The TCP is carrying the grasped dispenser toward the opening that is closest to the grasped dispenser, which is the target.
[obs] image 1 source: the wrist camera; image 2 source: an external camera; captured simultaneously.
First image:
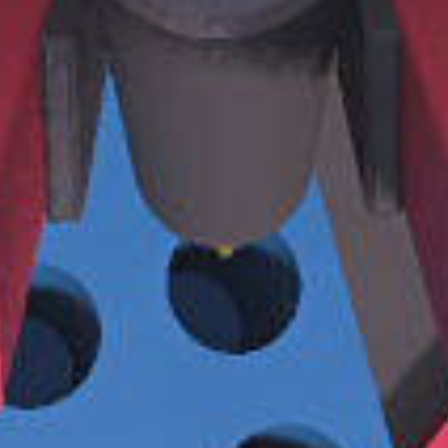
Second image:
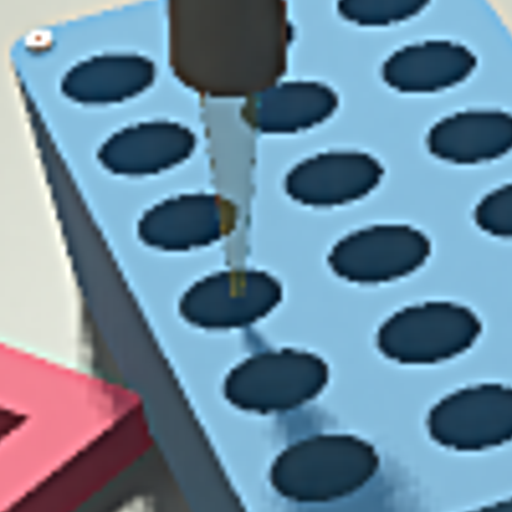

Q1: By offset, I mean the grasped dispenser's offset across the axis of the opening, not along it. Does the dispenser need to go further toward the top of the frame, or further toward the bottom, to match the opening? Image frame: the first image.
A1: Further toward the bottom
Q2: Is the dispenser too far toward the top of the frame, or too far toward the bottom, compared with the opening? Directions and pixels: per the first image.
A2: Too far toward the top
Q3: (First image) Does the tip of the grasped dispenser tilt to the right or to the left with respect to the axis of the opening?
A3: Right
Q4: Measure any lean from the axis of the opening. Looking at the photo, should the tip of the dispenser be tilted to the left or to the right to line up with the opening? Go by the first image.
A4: To the left.
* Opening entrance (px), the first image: (234, 283)
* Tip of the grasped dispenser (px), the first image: (225, 247)
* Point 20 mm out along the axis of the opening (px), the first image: (265, 252)
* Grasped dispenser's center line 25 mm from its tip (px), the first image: (224, 199)
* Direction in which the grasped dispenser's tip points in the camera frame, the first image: [0.00, 0.43, 0.90]
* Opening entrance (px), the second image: (230, 299)
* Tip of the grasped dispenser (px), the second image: (237, 292)
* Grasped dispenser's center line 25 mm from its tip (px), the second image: (232, 161)
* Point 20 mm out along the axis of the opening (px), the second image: (204, 196)
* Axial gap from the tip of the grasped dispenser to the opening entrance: 3 mm
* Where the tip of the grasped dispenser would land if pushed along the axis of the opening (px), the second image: (241, 310)
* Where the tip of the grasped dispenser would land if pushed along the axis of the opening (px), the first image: (220, 252)
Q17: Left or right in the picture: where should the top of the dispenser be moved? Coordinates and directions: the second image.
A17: Left
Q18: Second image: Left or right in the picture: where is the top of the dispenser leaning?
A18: Right
